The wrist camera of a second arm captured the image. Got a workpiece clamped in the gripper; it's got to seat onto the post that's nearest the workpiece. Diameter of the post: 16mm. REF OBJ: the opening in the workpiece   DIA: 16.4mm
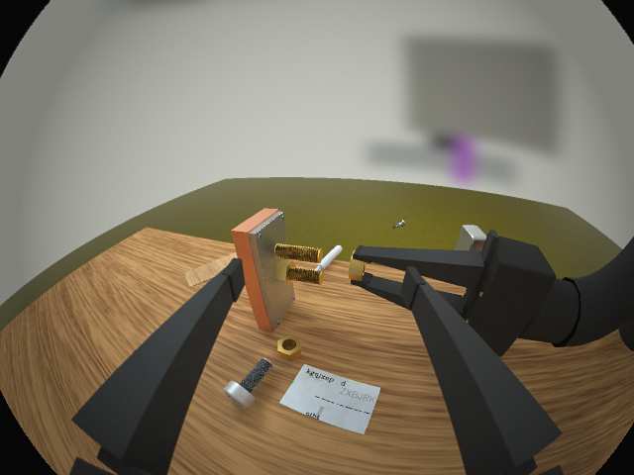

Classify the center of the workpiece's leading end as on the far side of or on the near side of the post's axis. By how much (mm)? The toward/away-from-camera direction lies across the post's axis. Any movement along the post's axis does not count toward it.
Can't tell exactly from this view: probably between 0.0 mm and 15.0 mm to the far side. A closer look or another angle would help.
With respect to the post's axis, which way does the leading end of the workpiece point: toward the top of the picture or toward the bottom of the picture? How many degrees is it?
Up, 3°
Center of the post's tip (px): [320, 256]
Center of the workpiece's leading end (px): [351, 264]
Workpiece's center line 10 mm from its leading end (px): [360, 266]
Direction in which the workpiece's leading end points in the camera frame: [-0.95, -0.15, 0.27]
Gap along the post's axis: 31.5 mm
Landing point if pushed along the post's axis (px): [321, 261]
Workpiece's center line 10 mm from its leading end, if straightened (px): [360, 266]
